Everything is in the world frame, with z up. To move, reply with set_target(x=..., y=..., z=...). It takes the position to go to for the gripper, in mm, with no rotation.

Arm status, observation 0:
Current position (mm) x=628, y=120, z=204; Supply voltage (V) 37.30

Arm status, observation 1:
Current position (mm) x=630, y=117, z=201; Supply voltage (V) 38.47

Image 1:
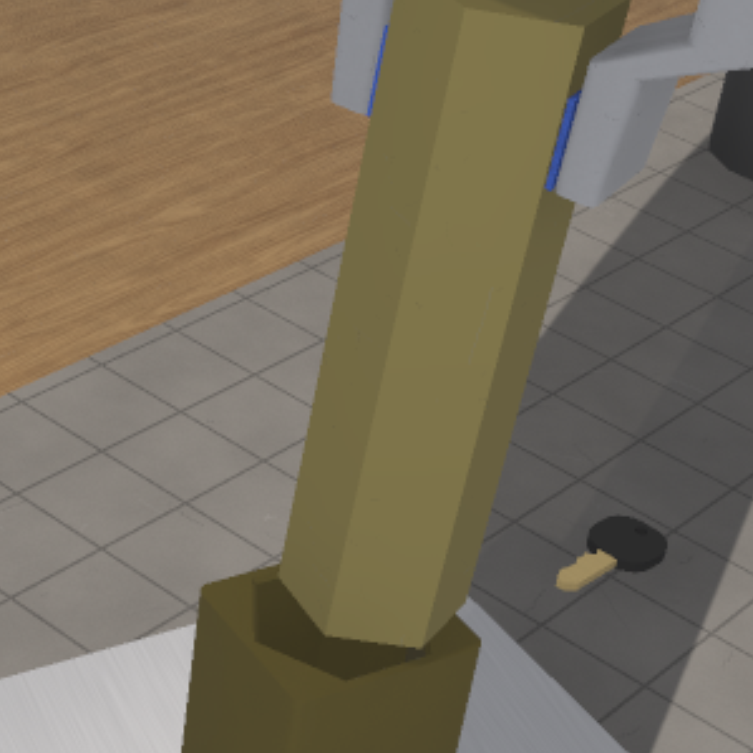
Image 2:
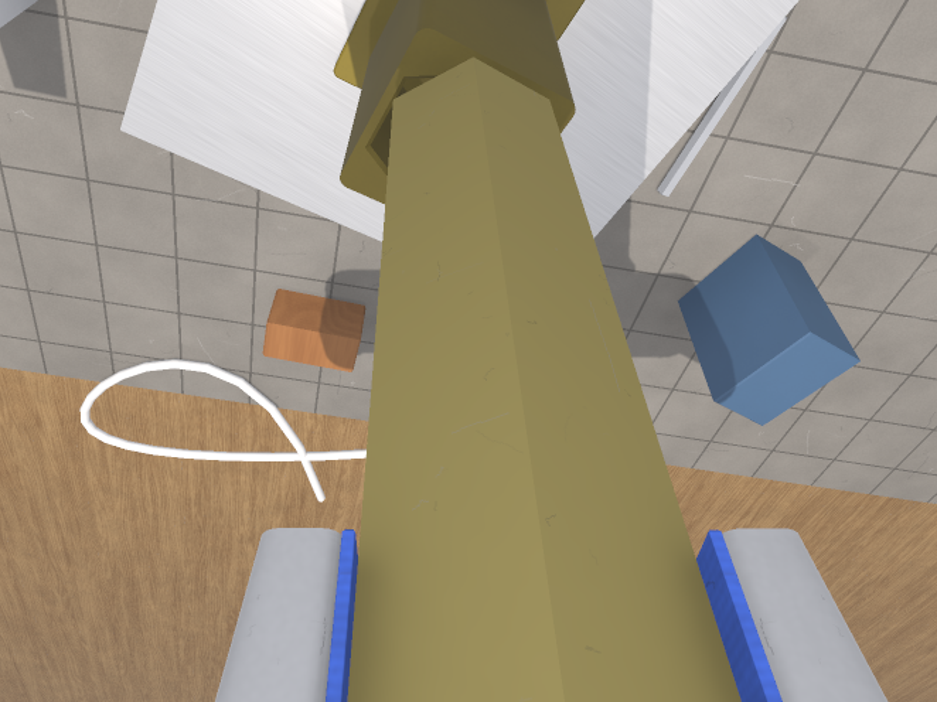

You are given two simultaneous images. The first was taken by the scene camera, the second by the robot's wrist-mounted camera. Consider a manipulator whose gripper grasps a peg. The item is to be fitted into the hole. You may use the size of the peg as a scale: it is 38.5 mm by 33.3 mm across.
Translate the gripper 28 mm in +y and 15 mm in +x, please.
set_target(x=645, y=145, z=201)
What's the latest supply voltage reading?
38.47 V
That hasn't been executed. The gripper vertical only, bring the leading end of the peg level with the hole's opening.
set_target(x=630, y=117, z=196)
